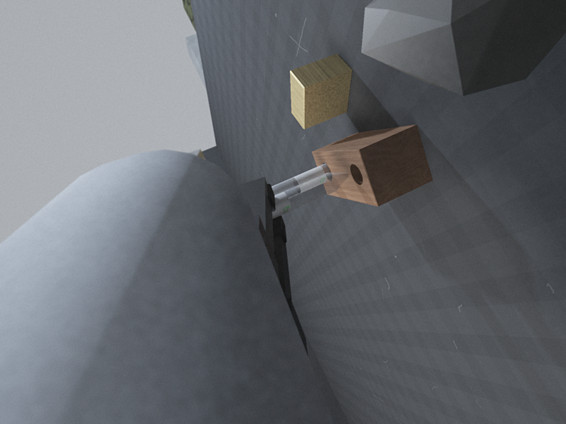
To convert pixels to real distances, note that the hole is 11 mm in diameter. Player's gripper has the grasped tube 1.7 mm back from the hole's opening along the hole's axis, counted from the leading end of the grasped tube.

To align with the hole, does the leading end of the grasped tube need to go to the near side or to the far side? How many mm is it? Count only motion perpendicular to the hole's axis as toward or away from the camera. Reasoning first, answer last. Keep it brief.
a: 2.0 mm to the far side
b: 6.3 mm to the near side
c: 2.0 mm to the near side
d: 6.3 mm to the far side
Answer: Tip at [347, 175], hole at [356, 174]
Gap along the axis ≈ 1.7 mm
Pushed straight in, it lands at [350, 173]
Its miss has a component of 5.2 px to the far side
Scale that way ≈ 0.83 px/mm
Offset = 5.2 / 0.83 = 6.3 mm
So: b
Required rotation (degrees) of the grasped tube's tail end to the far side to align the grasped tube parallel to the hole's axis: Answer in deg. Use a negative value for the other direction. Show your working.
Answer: Tip at [347, 175]
30 mm back along its center line: [293, 198]
If it were straight, that would be at [293, 199]
The difference has a component of 0.5 px to the far side
At about 0.5 px/mm, that's 0.5 / 0.5 = 1.0 mm
Its tail end leans asin(1.0 / 30) = 2° that way, so its tip points to the near side
So: -2
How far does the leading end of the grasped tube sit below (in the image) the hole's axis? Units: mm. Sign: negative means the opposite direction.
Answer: -1.6
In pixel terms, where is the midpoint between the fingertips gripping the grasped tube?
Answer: [255, 212]
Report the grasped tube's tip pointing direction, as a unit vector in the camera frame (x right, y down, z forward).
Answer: [0.90, -0.40, 0.17]
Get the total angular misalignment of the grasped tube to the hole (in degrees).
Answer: 2°
